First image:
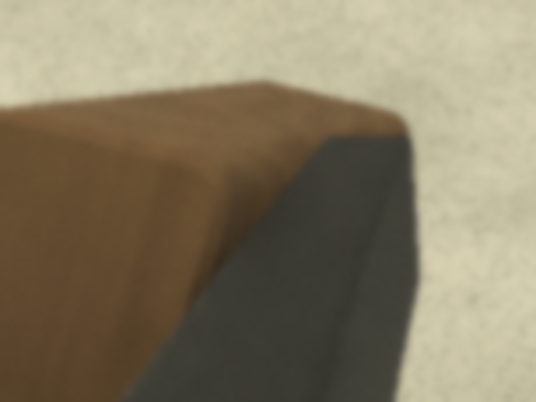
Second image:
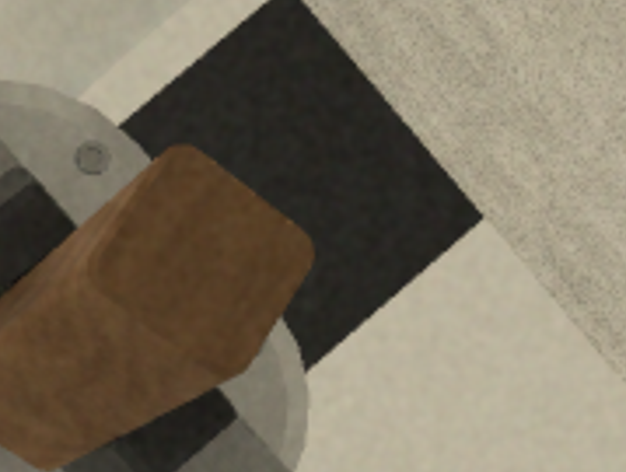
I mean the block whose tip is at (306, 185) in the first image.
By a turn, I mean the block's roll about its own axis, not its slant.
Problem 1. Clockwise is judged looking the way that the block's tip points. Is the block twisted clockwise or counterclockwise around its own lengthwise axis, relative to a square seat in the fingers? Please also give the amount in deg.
14° clockwise
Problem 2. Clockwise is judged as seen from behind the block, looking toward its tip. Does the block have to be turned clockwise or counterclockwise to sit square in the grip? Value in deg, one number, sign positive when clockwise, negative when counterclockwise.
-14
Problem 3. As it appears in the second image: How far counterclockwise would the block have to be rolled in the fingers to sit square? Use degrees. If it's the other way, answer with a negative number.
-14
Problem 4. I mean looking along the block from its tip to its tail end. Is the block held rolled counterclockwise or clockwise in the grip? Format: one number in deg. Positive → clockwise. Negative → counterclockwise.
-14
